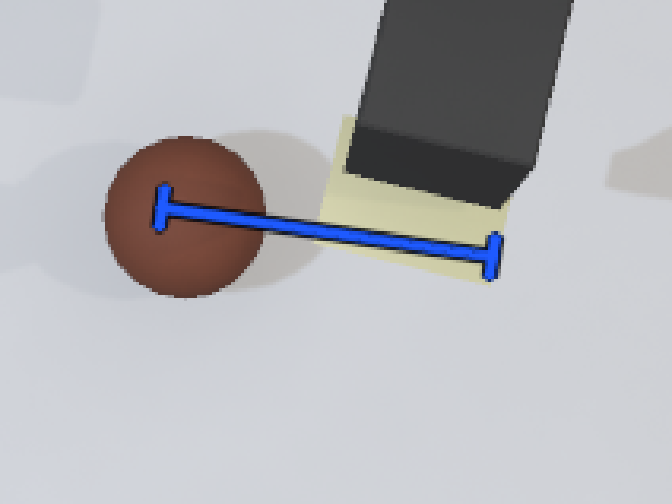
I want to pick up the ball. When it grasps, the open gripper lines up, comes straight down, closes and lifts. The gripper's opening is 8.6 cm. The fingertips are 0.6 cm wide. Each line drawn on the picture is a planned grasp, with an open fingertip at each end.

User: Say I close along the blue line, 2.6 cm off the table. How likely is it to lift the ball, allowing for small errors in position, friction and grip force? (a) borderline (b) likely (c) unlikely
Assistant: c
